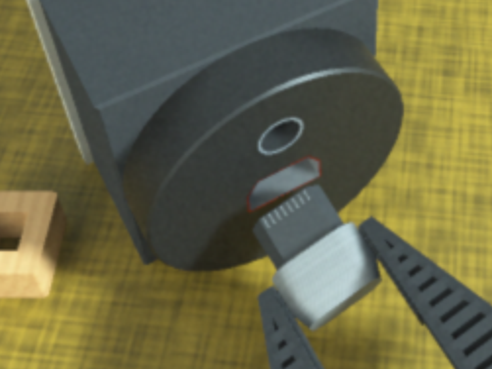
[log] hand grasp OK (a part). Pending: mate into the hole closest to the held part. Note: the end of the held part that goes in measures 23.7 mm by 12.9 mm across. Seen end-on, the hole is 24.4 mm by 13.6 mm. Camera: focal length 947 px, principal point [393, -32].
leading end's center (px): [286, 207]
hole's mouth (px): [284, 181]
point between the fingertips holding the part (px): [319, 261]
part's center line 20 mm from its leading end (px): [321, 263]
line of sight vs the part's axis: 74°
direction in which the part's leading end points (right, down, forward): [-0.56, -0.72, 0.41]
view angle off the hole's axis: 61°
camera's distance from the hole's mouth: 30.4 cm
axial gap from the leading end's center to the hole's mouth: 8.4 mm
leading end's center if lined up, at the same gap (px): [297, 201]
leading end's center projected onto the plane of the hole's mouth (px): [273, 186]

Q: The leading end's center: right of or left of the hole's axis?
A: left

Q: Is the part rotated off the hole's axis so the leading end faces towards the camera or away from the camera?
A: towards

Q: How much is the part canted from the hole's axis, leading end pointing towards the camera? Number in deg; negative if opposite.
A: 11

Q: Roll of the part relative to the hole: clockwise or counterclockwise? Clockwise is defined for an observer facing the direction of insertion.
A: counterclockwise
